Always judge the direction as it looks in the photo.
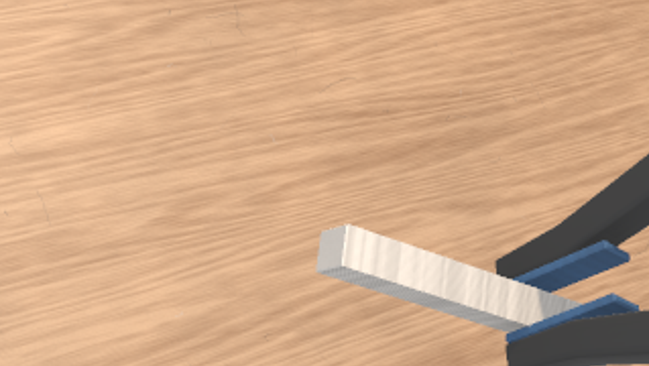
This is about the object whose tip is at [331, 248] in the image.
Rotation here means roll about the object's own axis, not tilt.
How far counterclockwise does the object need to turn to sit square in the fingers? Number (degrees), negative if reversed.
16
